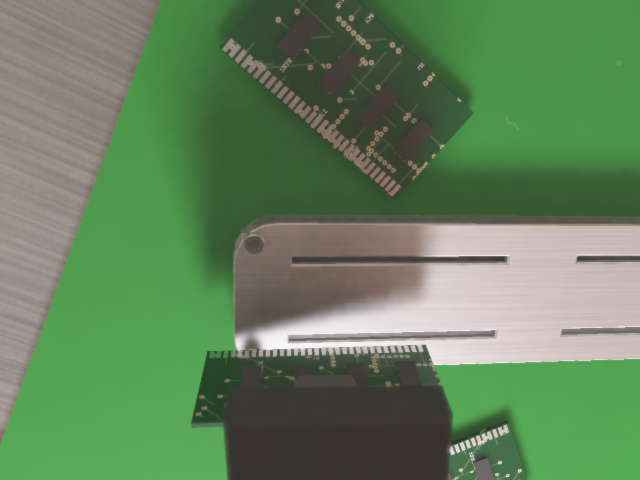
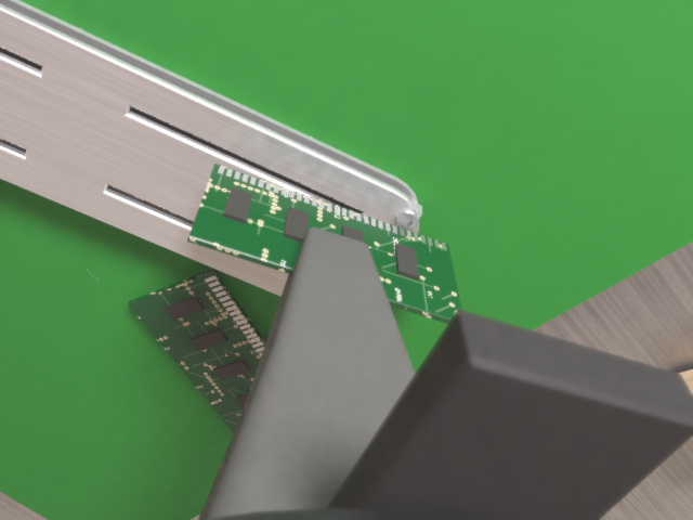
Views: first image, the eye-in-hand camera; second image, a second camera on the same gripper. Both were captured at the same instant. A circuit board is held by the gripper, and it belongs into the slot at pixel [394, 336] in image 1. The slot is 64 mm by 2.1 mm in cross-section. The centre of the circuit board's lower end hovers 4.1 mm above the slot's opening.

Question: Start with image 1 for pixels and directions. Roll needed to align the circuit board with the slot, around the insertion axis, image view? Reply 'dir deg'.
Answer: cw 3.3
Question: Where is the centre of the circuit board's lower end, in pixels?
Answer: [317, 349]
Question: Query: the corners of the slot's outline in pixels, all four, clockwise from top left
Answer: [291, 335], [494, 331], [493, 337], [291, 341]
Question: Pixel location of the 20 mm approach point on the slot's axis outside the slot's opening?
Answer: [413, 372]
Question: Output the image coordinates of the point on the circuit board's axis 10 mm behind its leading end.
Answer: [318, 369]
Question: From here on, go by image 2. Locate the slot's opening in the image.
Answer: [248, 165]
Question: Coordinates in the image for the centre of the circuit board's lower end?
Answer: [334, 207]
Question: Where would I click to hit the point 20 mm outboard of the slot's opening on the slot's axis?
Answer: [230, 204]
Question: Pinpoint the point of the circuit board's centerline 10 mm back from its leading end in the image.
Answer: [334, 228]
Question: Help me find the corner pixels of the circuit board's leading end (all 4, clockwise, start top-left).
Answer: [219, 164], [444, 242], [441, 246], [217, 170]
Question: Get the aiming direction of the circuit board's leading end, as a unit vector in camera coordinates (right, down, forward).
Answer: [0.01, -0.58, 0.81]
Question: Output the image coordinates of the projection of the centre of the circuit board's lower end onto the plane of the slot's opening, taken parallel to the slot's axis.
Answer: [336, 199]
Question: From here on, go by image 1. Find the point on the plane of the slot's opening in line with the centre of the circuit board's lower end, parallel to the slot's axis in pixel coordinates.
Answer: [315, 342]
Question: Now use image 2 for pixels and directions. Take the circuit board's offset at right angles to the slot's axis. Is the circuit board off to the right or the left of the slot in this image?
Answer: The right
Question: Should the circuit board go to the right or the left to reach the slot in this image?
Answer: The left
